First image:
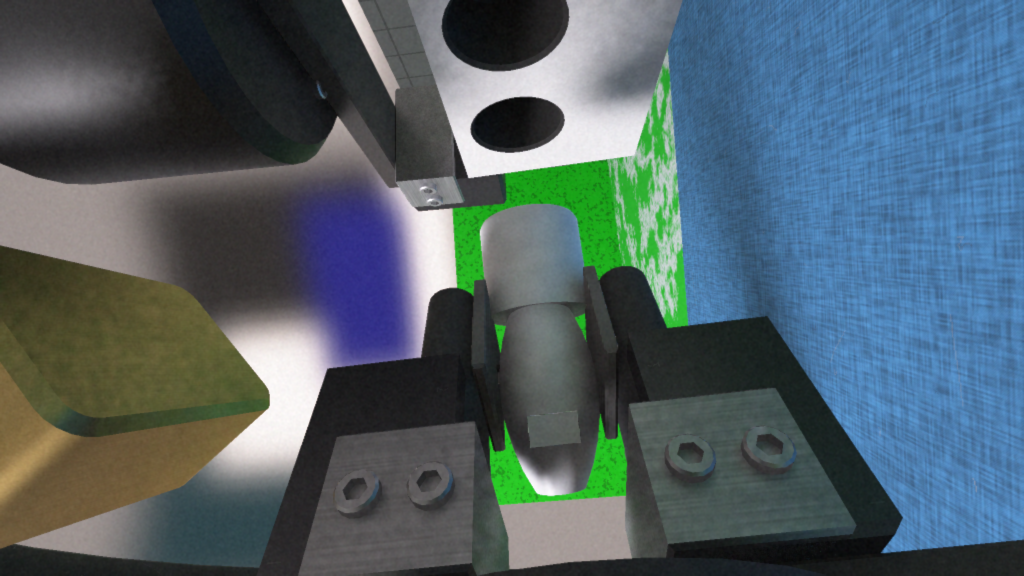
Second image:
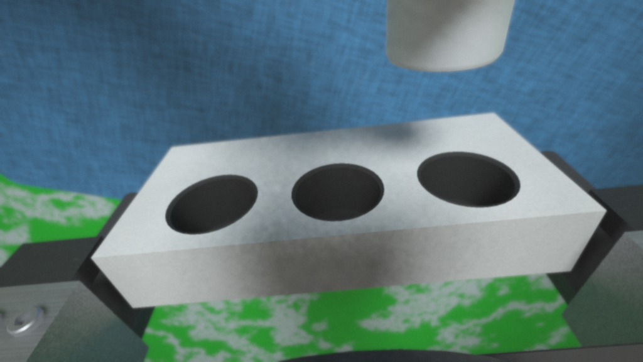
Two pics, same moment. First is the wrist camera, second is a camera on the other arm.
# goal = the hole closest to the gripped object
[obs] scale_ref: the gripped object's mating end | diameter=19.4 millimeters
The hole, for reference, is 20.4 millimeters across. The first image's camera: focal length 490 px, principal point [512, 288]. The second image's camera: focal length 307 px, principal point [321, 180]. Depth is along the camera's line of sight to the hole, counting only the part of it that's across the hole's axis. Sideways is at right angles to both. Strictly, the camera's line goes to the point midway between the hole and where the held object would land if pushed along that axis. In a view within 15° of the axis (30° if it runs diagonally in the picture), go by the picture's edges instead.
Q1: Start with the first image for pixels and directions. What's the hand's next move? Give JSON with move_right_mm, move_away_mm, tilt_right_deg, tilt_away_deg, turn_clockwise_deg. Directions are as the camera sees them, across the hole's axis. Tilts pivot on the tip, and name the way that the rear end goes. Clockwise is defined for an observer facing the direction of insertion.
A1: {"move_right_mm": 0.4, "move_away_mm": 9.5, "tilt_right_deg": 0, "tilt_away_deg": 0, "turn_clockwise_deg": 0}
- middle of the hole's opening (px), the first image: [517, 127]
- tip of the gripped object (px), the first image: [528, 224]
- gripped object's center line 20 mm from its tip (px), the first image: [540, 322]
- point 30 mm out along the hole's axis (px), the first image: [532, 248]
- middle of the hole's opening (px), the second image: [466, 176]
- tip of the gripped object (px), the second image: [440, 55]
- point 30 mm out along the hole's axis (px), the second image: [495, 38]
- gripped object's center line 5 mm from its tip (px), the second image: [444, 24]
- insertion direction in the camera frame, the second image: [0.10, 0.80, 0.59]
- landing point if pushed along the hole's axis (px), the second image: [425, 181]
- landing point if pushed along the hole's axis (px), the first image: [512, 102]
